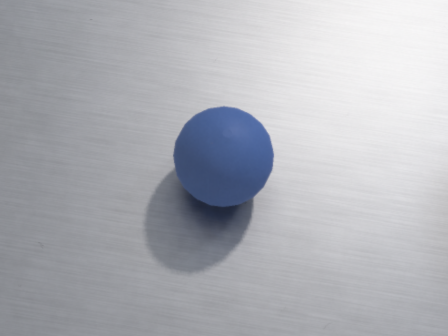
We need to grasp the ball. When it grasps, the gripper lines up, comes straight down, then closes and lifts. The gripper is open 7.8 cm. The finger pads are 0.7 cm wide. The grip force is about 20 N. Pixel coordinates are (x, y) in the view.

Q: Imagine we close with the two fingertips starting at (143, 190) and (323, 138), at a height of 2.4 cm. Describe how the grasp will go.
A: It's held firmly, and lifts cleanly.
